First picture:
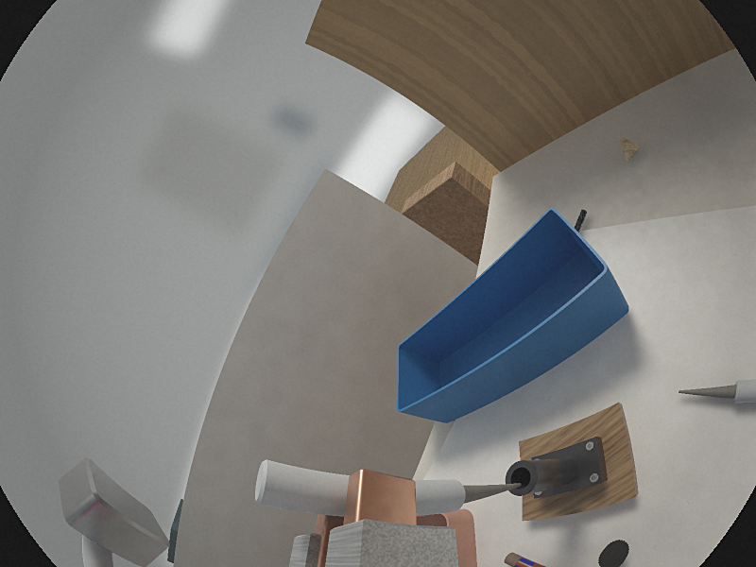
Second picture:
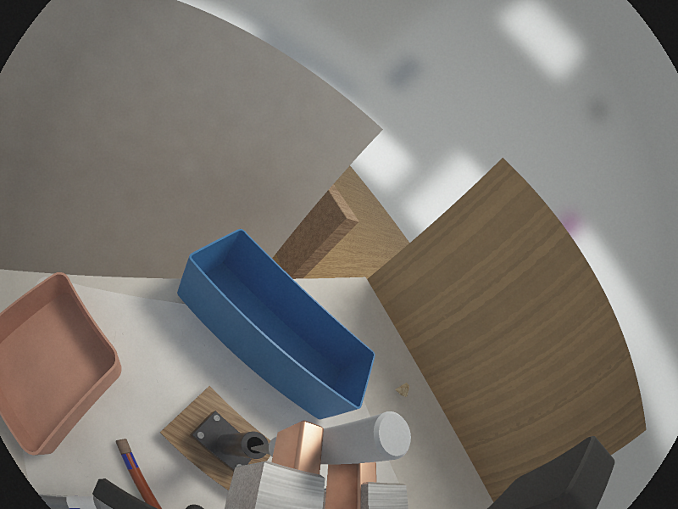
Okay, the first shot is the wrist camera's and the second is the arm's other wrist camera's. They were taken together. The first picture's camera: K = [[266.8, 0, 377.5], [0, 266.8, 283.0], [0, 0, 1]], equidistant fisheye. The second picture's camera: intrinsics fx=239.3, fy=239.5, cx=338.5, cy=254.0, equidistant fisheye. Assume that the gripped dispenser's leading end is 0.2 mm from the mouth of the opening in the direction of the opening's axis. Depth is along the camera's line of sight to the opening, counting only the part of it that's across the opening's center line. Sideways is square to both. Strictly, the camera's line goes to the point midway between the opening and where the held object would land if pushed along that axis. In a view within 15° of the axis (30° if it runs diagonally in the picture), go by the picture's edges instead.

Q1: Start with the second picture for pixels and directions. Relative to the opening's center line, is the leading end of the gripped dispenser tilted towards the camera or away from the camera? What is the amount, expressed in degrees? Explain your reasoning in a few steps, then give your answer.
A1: Leading end at (252, 448)
50 mm back along its center line: (280, 448)
If it were straight, that would be at (286, 448)
The difference has a component of 5.8 px towards the camera
At about 1.69 px/mm, that's 5.8 / 1.69 = 3.4 mm
Its rear end leans asin(3.4 / 50) = 4° that way, so its leading end points away from the camera
Answer: away, 4°
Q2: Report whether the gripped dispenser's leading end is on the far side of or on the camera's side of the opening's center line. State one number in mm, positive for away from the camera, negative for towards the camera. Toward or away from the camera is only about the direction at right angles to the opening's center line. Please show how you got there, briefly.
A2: The second picture: leading end at (252, 448), opening at (255, 445)
The first picture: leading end at (519, 484), opening at (520, 478)
Let g be the gap along the axis, d the offset away from the second picture's camera, and s the offset downward in the second picture
s ≈ 2.5 mm
In the second picture it looks -2.6 mm out along the axis: 0.37 g + 0.93 d - 0.02 s = -2.6
In the first picture it looks 0.4 mm out along the axis: 0.5 g - 0.62 d - 0.6 s = 0.4
Solving: g = 0.3 mm, d = -2.8 mm
Answer: -2.8
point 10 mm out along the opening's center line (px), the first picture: (511, 479)
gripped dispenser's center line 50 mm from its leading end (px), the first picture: (455, 495)
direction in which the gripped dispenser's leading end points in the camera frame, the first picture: [0.87, 0.38, 0.32]
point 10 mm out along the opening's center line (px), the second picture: (261, 445)
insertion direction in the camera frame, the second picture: [-0.63, 0.61, 0.47]
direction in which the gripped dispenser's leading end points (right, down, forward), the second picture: [-0.58, 0.64, 0.51]
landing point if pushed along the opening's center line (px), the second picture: (252, 448)
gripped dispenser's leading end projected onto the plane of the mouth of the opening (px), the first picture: (519, 484)
